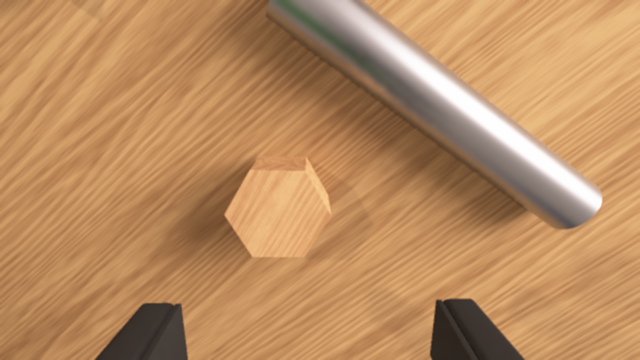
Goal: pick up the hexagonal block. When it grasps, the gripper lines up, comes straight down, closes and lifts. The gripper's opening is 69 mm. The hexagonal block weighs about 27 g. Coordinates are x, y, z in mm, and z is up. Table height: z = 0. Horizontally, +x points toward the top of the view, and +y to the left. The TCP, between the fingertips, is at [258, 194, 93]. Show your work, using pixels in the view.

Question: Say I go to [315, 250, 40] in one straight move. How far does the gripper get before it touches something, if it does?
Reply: Path of the gripper's tip: [310, 329] to [160, 107]
Height above the table: 93 mm to 40 mm
Nothing is in the way.
Answer: All the way
